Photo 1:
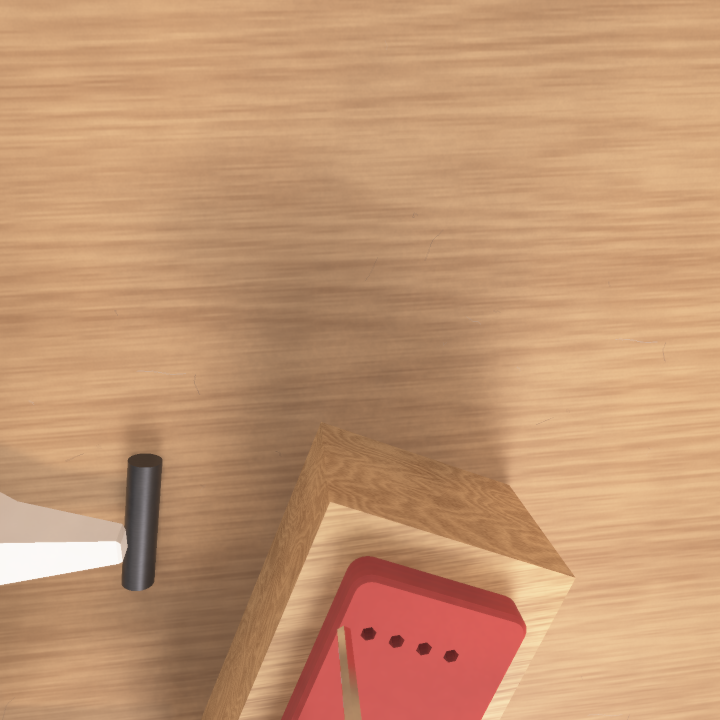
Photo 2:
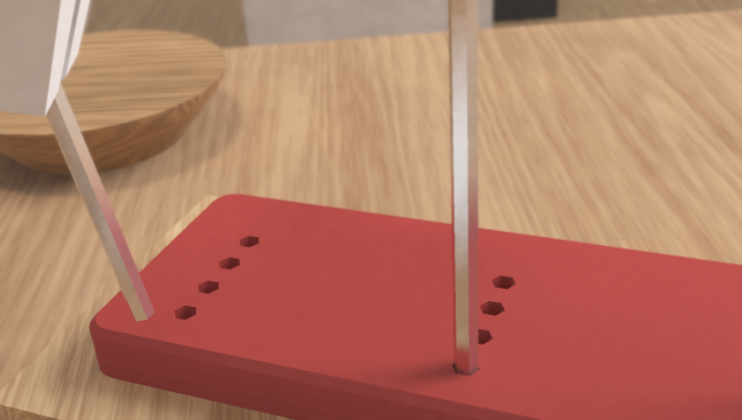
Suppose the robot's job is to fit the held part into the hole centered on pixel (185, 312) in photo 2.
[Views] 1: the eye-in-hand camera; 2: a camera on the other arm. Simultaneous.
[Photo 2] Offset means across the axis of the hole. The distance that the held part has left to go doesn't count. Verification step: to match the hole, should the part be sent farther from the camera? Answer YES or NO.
YES
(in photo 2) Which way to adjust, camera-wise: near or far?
Far.
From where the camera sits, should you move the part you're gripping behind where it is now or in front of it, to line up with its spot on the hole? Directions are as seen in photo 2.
Behind
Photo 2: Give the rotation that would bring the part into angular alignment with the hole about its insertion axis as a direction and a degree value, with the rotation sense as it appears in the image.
clockwise 22 deg
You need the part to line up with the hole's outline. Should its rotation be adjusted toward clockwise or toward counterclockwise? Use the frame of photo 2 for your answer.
It should be adjusted toward clockwise.
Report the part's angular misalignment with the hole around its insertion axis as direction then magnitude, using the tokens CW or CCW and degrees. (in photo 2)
CCW 22
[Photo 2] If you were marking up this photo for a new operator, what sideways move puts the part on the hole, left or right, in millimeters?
Right, 6.5 mm
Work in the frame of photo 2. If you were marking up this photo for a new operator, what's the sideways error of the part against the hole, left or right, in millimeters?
Left, 6.5 mm
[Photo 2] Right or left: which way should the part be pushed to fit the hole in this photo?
It should be pushed to the right.
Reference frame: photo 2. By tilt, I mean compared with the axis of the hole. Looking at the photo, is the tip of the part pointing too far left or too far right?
It's pointing too far right.
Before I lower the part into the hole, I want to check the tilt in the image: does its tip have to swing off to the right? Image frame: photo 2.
No
